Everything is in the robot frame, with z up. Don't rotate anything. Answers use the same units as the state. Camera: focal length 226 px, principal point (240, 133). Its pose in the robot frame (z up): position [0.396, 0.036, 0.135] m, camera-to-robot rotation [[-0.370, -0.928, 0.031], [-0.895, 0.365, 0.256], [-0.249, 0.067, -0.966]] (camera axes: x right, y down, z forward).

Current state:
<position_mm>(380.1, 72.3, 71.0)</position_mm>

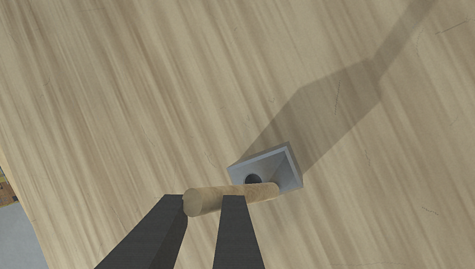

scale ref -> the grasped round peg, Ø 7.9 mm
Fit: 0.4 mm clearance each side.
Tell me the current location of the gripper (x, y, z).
(380.1, 72.3, 71.0)
